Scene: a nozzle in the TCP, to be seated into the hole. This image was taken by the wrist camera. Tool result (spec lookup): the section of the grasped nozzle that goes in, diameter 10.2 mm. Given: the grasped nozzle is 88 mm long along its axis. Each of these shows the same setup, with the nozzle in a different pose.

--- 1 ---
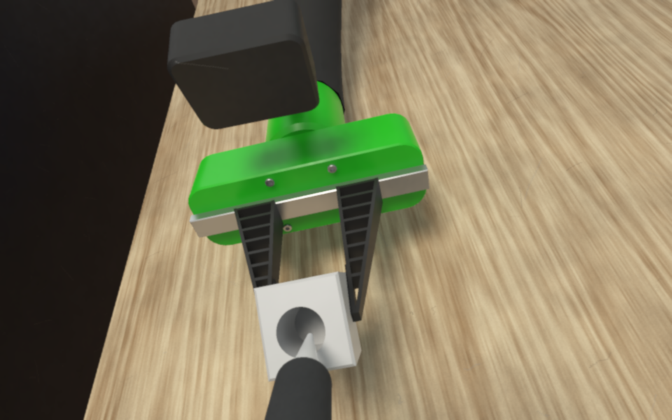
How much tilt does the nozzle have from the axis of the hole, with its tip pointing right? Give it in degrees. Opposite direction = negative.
-7
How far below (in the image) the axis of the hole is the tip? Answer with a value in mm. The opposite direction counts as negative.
0.5
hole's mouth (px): (300, 332)
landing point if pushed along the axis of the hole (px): (312, 333)

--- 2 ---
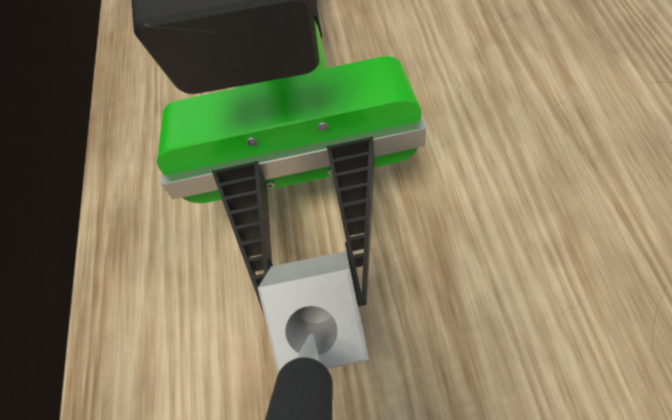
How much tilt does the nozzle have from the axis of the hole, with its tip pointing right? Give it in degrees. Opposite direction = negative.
0
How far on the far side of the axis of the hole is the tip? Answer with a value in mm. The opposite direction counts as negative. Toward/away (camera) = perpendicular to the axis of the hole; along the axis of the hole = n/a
1.8
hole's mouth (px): (311, 331)
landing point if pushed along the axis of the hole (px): (311, 336)

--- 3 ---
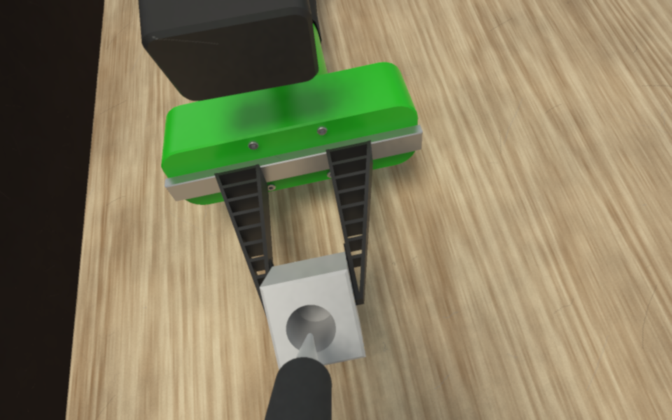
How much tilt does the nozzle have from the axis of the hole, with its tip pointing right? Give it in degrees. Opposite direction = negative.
0
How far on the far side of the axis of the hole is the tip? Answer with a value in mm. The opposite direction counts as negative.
0.0
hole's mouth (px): (310, 329)
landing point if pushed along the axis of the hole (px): (310, 329)

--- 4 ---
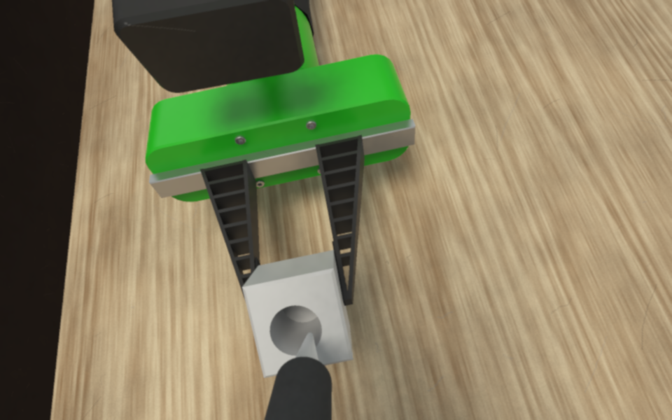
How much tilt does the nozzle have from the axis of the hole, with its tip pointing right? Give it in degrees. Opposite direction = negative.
0
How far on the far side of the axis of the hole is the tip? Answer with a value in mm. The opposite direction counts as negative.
0.7
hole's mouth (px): (295, 330)
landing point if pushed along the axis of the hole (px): (310, 335)
